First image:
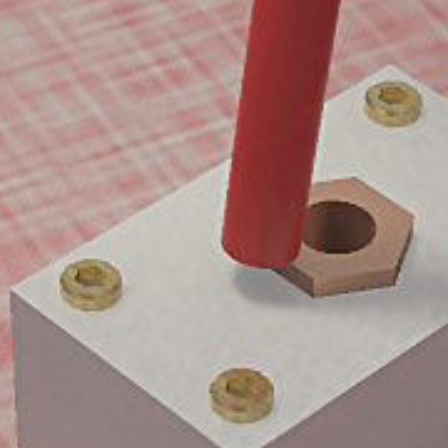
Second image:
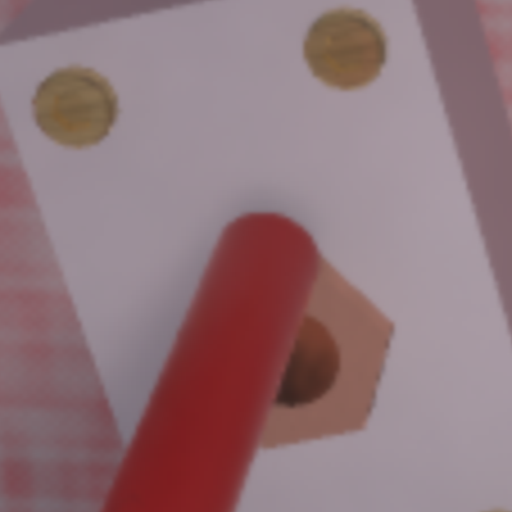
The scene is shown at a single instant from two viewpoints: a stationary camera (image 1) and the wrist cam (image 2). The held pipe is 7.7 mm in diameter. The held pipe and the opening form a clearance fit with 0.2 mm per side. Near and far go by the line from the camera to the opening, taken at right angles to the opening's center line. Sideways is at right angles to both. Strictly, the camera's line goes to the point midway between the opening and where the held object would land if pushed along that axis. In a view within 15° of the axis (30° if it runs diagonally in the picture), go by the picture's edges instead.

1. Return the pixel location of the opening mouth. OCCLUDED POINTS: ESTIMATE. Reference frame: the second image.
(286, 358)
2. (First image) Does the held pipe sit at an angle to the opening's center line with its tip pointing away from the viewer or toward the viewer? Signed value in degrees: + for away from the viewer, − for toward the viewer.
-4.3
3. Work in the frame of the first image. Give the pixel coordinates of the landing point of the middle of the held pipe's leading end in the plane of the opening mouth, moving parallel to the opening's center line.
(259, 258)
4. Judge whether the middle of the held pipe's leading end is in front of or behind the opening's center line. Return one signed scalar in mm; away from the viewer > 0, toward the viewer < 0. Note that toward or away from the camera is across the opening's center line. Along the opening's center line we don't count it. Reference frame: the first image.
-5.2
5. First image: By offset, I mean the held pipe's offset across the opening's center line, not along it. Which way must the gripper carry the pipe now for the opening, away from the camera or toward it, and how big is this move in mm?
Away from the camera, 5.2 mm.
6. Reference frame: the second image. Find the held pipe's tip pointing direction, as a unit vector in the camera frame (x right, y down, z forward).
[-0.01, -0.47, 0.88]
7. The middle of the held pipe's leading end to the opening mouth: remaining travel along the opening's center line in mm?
1.8 mm
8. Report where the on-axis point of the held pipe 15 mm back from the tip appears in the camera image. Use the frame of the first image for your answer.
(280, 110)
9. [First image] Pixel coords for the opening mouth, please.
(335, 227)
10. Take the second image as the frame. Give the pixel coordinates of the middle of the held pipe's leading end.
(267, 258)
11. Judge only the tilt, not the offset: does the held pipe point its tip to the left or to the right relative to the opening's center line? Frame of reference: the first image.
left
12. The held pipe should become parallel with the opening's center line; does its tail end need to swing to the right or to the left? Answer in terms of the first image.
left
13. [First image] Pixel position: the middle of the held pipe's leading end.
(260, 243)
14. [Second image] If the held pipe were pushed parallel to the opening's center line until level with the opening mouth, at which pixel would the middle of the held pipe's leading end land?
(272, 249)
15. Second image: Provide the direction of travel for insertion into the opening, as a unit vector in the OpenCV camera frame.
[0.00, -0.37, 0.93]
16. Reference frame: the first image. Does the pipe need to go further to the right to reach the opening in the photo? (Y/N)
Y
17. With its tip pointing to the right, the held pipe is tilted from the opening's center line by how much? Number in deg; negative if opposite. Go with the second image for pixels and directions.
-3.9
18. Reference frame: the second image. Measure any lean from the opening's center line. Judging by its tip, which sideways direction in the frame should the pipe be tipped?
Right
